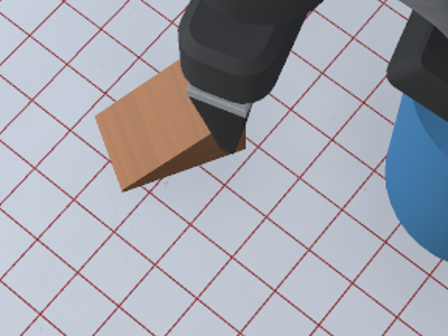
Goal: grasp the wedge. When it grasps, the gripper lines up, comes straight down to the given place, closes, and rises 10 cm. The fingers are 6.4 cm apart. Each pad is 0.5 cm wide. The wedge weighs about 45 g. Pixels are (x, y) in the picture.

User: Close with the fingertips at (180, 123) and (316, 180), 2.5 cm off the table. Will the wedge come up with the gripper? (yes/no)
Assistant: no
